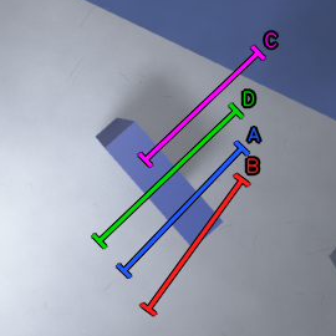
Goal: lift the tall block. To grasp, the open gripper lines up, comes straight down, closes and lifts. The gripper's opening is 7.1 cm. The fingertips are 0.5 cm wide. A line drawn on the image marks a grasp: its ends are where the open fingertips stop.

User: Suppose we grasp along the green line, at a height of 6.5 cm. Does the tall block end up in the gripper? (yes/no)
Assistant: yes
